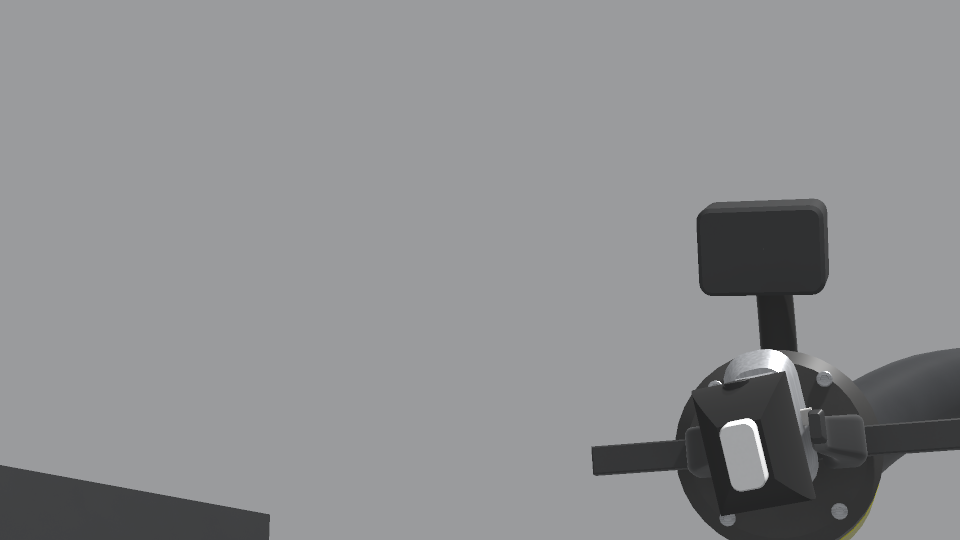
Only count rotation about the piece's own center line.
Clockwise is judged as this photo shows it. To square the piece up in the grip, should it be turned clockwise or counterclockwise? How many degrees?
clockwise, 7°
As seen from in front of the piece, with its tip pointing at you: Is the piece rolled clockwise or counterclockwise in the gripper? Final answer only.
counterclockwise
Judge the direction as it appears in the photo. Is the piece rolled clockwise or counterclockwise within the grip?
counterclockwise
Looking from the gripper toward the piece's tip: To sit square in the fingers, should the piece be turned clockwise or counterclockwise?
counterclockwise
